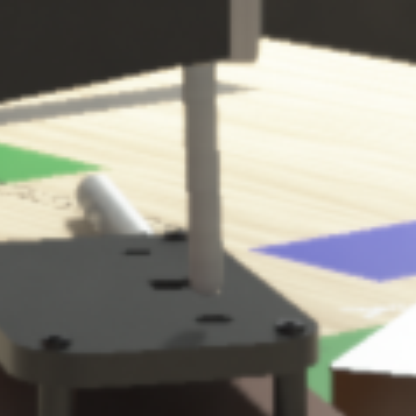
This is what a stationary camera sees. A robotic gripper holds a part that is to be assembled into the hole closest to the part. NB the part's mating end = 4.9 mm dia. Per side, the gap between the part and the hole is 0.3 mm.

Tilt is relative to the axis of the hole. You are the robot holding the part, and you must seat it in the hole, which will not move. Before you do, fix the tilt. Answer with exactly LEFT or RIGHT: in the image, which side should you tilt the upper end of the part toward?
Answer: RIGHT
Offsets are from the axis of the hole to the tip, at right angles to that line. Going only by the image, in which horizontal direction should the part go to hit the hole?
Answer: Rightward
